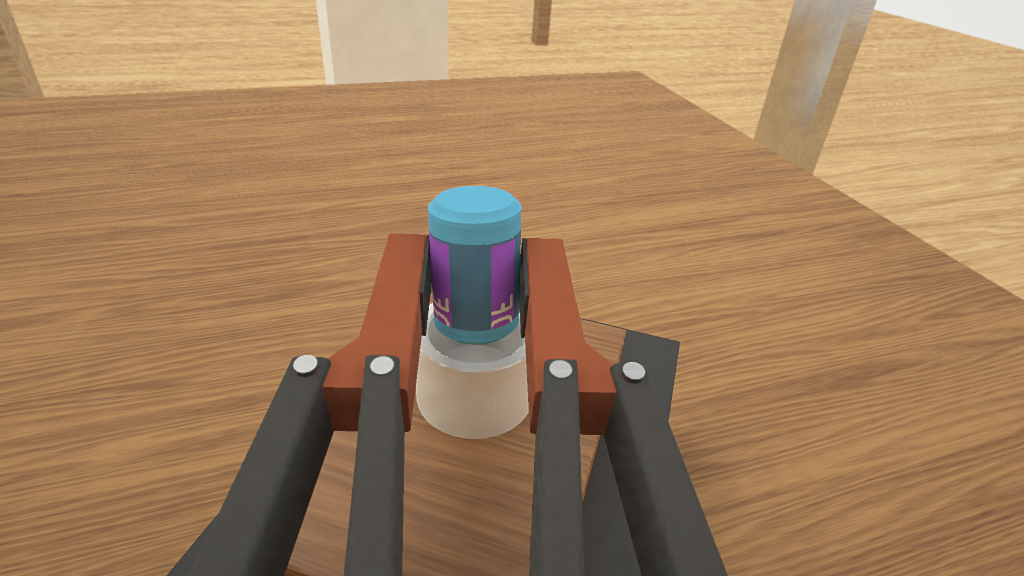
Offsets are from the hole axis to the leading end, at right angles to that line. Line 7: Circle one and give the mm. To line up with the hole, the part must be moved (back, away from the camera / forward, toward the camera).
Back, away from the camera, 4.6 mm
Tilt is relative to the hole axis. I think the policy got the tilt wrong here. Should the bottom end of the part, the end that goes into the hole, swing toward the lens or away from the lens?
away
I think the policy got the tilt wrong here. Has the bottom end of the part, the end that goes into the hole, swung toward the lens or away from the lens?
toward
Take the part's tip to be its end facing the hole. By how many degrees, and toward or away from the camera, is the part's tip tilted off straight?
7 degrees, toward the camera.
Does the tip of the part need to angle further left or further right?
Further left
